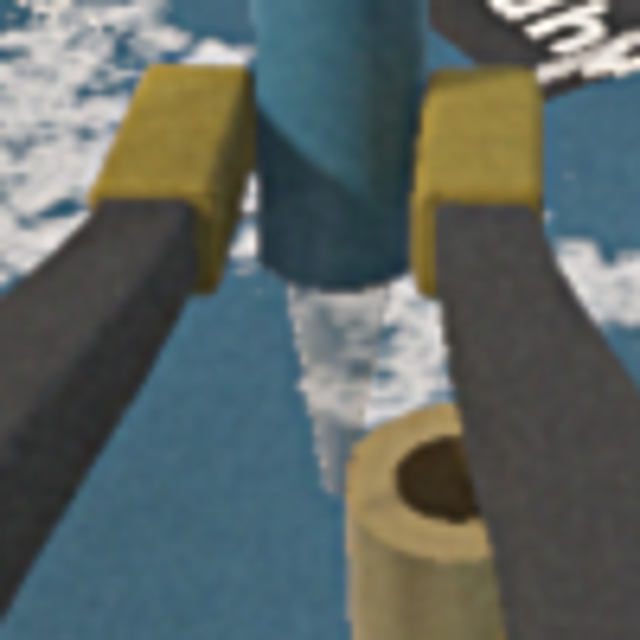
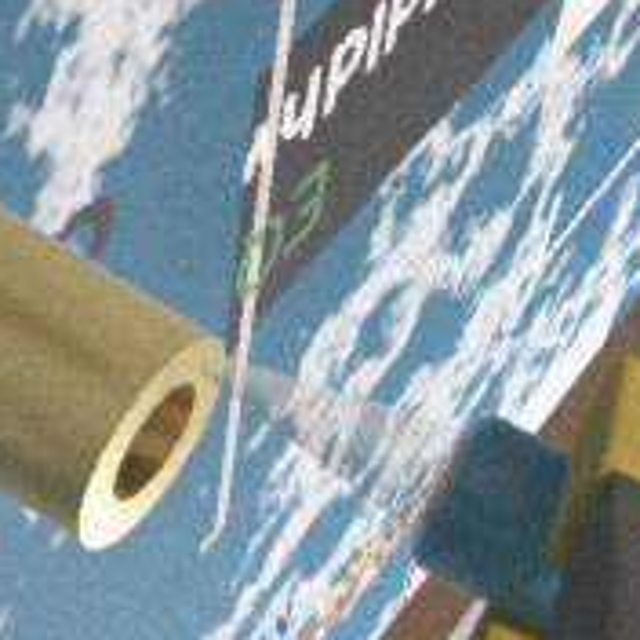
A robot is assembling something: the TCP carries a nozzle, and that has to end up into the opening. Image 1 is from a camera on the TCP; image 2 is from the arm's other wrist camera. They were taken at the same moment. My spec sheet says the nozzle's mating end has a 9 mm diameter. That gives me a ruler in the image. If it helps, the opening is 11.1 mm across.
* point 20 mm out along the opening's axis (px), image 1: (456, 295)
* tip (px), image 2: (206, 362)
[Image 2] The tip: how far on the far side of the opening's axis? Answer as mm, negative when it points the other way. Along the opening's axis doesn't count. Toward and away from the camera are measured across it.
-8.0
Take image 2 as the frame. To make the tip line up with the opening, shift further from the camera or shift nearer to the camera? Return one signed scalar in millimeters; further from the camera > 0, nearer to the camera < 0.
8.0
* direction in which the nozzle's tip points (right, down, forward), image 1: [-0.03, 0.94, 0.34]
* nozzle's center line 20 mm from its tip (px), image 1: (339, 269)
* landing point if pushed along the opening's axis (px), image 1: (338, 513)
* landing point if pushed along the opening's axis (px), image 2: (178, 345)
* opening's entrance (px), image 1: (457, 478)
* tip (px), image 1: (336, 491)
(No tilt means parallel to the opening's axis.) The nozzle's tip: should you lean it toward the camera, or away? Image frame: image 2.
away
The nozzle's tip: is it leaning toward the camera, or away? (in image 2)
toward
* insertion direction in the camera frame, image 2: [-0.85, -0.52, 0.05]
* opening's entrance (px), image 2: (154, 442)
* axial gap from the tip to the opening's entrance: 2.6 mm
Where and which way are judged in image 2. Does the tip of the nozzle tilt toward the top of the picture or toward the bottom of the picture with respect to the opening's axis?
down
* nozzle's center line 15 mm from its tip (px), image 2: (384, 453)
